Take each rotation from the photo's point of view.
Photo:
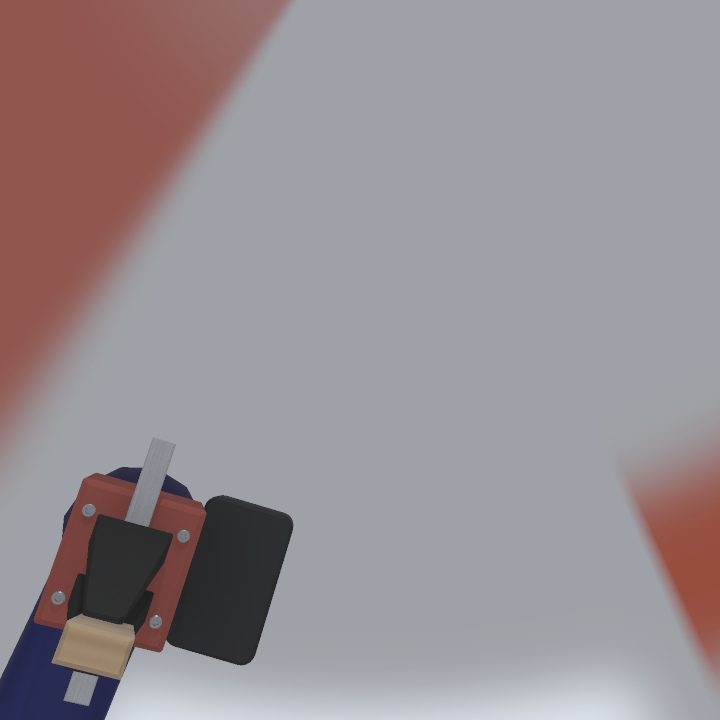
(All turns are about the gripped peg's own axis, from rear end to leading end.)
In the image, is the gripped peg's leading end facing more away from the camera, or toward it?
toward
